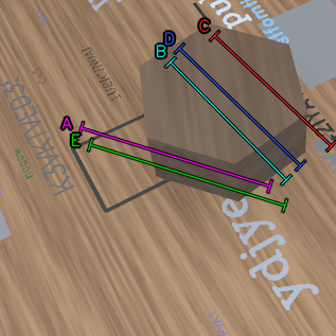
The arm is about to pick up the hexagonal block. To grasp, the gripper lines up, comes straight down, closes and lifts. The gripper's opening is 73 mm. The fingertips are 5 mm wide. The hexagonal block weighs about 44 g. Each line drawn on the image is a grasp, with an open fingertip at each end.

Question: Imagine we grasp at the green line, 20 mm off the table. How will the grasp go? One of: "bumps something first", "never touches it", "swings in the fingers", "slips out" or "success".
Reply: never touches it
